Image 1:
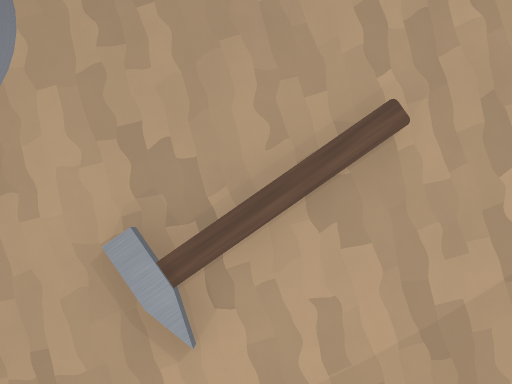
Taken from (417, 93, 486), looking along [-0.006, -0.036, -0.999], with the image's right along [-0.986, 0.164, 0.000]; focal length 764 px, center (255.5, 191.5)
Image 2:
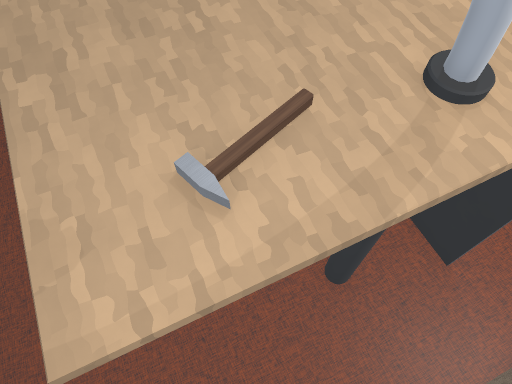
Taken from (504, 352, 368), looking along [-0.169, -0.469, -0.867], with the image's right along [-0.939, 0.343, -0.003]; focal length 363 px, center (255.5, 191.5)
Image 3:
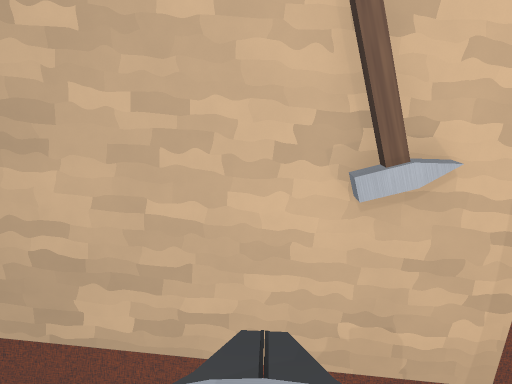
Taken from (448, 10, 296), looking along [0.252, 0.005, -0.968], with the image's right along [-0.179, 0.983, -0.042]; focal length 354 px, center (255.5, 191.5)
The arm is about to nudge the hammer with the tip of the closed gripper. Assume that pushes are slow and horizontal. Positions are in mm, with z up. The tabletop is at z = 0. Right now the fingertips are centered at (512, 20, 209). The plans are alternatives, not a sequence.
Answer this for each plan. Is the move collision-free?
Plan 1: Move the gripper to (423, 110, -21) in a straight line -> No.
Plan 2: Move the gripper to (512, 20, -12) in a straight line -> No.
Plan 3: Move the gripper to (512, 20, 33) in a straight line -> Yes.
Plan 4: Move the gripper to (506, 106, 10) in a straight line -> No.
